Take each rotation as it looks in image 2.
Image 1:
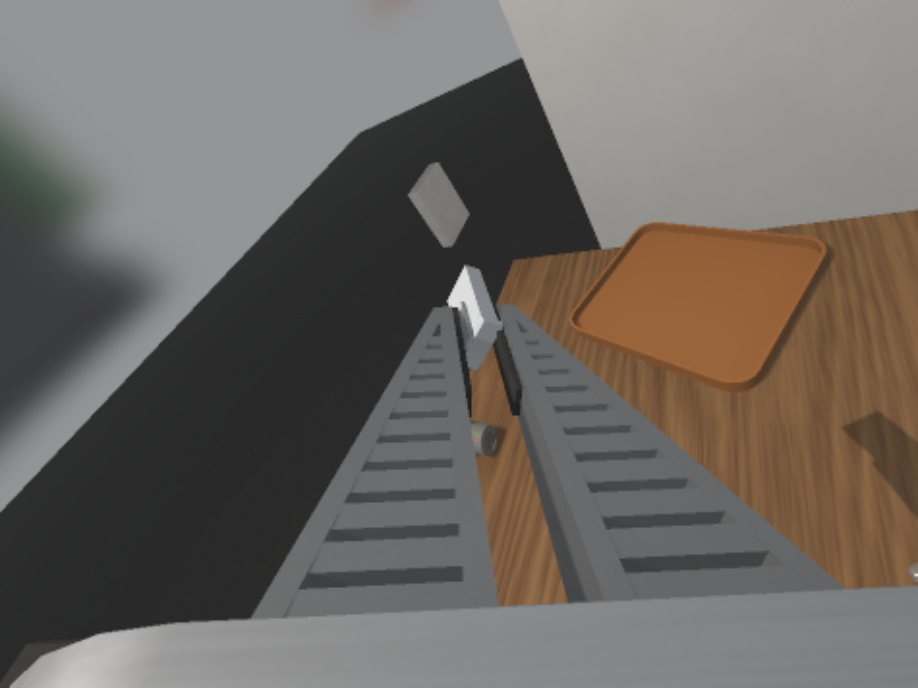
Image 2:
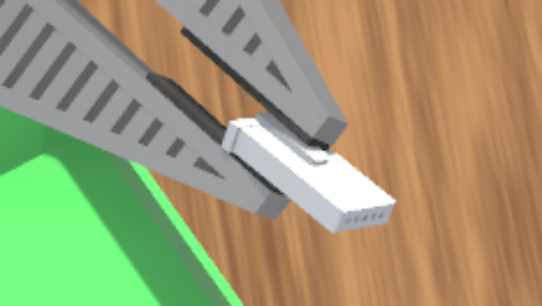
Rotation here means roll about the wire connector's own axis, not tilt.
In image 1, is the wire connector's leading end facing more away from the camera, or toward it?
away
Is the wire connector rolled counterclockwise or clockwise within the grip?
counterclockwise
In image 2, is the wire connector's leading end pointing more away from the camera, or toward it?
toward
